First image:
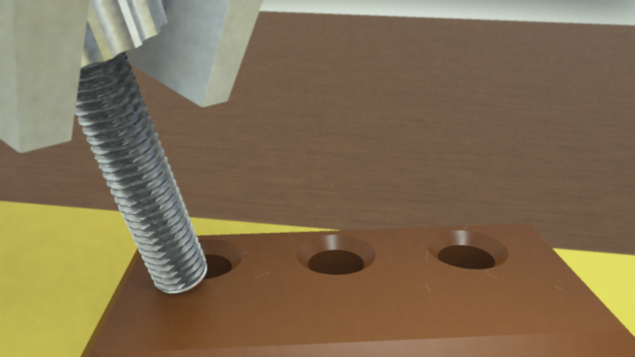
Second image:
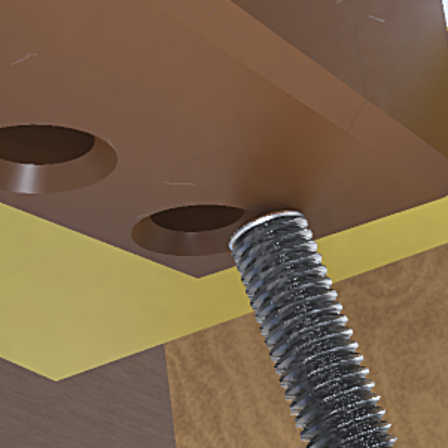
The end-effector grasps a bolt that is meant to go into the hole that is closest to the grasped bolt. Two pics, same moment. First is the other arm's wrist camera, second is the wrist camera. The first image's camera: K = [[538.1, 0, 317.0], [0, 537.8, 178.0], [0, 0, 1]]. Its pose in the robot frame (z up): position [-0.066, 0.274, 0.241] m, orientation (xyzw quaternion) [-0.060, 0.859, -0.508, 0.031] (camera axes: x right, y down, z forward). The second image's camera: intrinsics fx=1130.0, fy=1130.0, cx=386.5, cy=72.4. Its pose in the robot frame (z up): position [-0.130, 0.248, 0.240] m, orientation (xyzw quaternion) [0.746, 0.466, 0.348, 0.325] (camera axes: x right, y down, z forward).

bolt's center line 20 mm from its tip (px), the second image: [343, 426]
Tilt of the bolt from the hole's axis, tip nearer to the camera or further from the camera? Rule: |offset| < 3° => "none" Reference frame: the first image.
further
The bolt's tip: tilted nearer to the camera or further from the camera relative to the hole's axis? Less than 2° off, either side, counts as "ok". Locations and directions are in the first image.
further
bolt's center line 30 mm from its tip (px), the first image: [103, 92]
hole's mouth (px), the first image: [202, 258]
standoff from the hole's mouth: 1.2 mm
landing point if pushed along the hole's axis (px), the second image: [265, 217]
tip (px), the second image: [266, 228]
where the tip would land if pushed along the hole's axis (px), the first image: [182, 281]
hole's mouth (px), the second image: [198, 231]
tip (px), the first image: [182, 275]
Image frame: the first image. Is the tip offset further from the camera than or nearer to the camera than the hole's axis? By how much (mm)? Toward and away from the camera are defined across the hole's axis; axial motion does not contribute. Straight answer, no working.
nearer, 6.0 mm
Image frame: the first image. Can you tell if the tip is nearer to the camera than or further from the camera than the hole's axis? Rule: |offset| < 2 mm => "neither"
nearer
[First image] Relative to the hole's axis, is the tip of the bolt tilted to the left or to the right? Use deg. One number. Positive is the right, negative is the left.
12
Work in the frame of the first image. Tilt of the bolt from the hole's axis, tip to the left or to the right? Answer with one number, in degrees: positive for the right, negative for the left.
12
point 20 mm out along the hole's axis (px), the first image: [189, 138]
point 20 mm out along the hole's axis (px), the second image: [206, 442]
